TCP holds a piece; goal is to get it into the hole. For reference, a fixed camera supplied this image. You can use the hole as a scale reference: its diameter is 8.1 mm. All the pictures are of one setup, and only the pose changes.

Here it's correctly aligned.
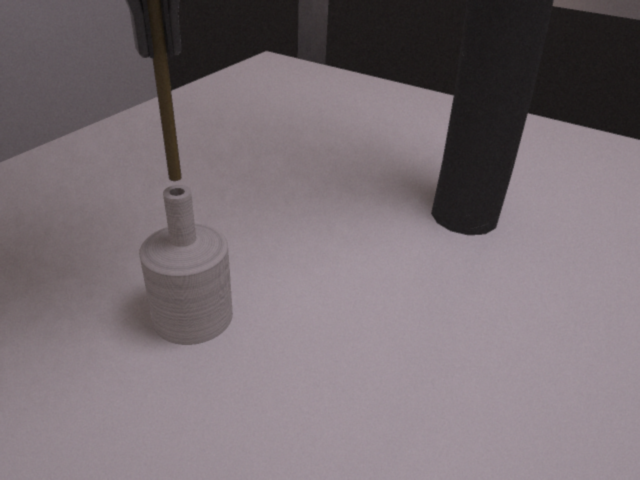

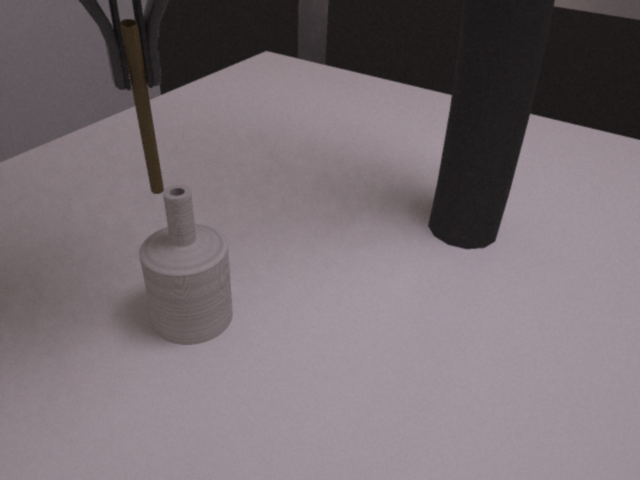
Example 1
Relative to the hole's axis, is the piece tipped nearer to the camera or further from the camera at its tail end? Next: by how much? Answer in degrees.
nearer, 15 degrees
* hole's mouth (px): (177, 191)
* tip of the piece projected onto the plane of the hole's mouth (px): (158, 193)
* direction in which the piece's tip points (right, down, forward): [-0.11, 0.63, 0.77]

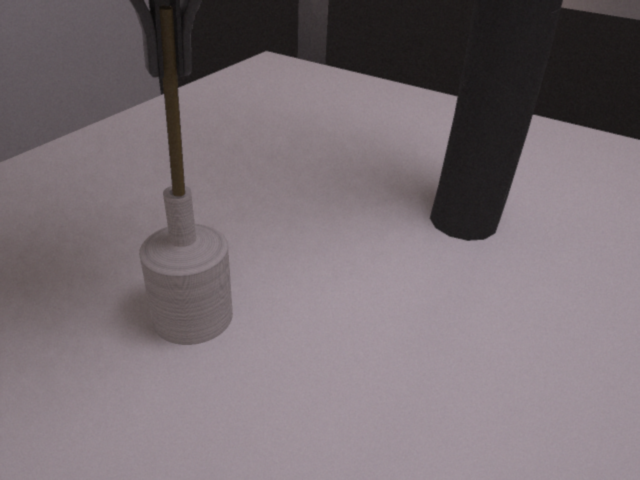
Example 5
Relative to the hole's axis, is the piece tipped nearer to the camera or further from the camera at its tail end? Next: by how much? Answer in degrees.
nearer, 2 degrees
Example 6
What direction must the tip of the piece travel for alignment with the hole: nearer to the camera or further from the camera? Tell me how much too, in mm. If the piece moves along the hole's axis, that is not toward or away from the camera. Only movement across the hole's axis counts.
further, 3.6 mm
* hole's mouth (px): (177, 191)
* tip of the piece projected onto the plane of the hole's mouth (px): (179, 195)
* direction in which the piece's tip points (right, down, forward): [-0.09, 0.79, 0.61]

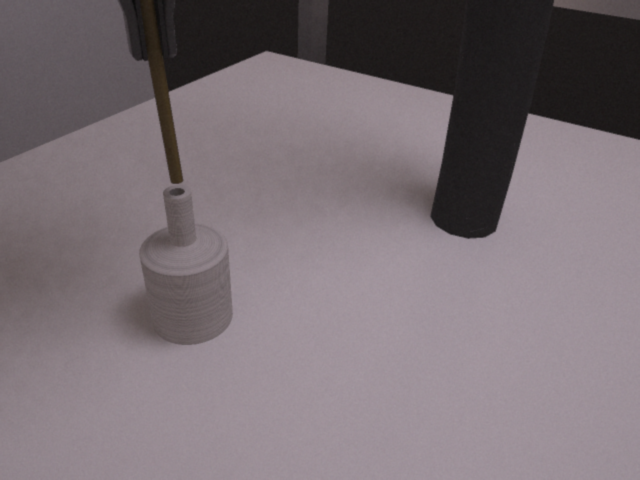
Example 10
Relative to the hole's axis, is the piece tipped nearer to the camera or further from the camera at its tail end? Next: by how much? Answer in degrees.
0 degrees
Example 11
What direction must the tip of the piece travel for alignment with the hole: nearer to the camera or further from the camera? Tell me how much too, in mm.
further, 3.3 mm
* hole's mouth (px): (177, 191)
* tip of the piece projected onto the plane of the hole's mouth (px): (178, 194)
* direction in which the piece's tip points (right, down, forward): [-0.01, 0.80, 0.60]

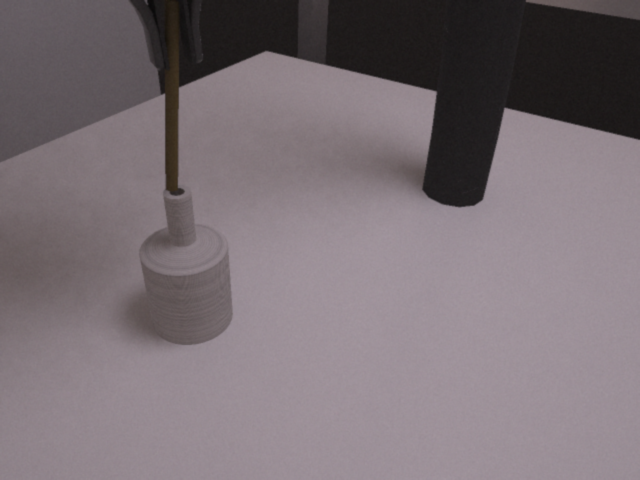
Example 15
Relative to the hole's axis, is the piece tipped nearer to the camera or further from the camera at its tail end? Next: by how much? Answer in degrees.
further, 7 degrees
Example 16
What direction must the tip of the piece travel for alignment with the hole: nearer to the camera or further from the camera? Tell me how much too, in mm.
nearer, 2.5 mm
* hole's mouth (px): (177, 191)
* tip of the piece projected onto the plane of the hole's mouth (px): (171, 189)
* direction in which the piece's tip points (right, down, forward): [-0.13, 0.88, 0.46]

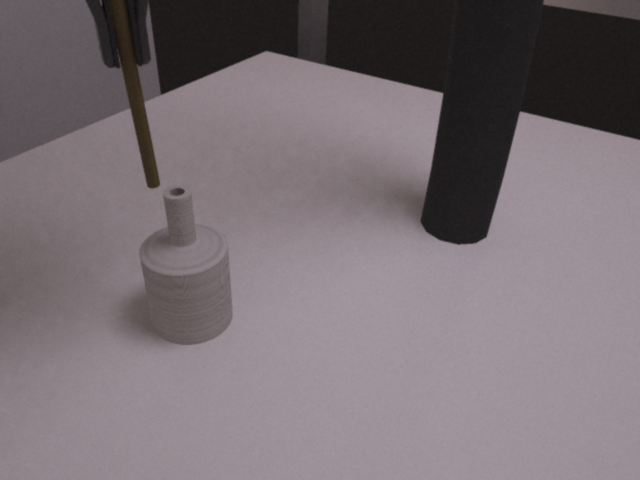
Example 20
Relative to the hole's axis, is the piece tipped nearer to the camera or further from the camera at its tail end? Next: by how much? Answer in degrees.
nearer, 5 degrees
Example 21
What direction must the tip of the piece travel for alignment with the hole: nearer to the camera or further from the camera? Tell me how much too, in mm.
further, 3.7 mm
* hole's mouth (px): (177, 191)
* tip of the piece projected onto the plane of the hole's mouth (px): (155, 197)
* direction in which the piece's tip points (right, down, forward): [-0.03, 0.75, 0.66]

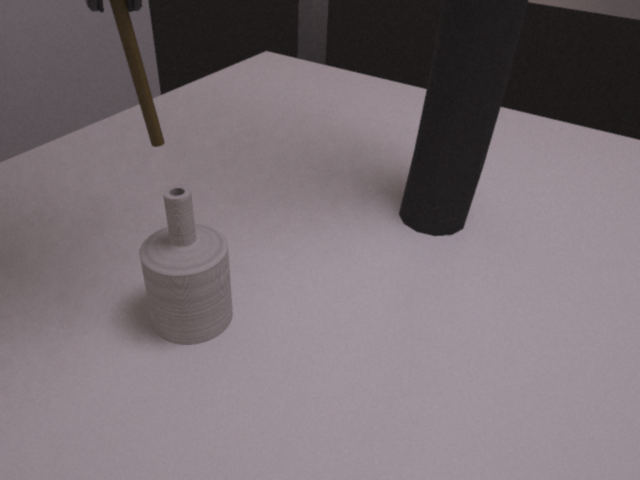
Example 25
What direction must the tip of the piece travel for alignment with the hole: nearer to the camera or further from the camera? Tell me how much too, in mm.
nearer, 2.3 mm
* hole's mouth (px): (177, 191)
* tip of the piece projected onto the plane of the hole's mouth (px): (164, 190)
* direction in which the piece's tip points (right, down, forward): [0.08, 0.80, 0.60]

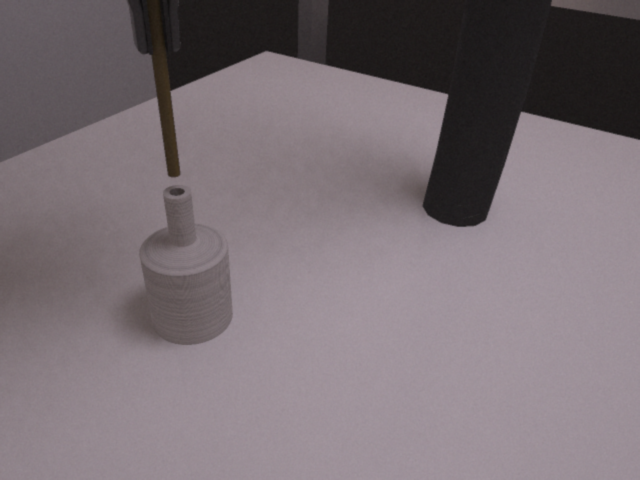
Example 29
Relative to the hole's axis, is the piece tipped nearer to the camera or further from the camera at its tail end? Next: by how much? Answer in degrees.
0 degrees
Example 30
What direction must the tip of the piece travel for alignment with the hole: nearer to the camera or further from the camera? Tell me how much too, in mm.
nearer, 1.8 mm
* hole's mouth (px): (177, 191)
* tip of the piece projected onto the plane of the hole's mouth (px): (176, 190)
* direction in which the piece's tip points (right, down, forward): [-0.04, 0.81, 0.59]
